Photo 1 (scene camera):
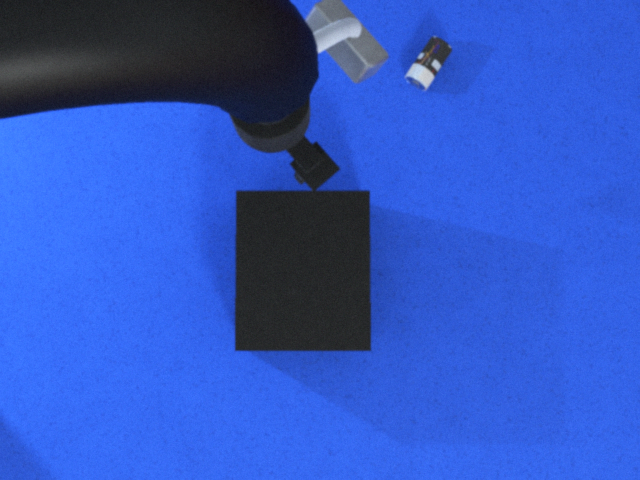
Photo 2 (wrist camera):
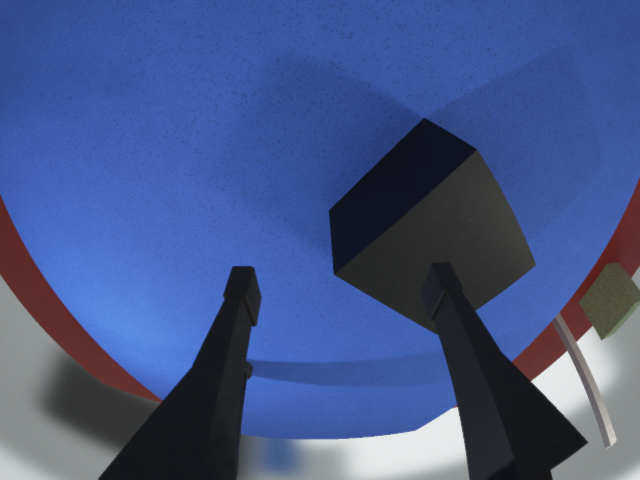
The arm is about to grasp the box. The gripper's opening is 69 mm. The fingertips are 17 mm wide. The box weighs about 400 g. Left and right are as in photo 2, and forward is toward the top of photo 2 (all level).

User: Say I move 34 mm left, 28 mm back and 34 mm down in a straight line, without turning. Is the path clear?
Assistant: Yes
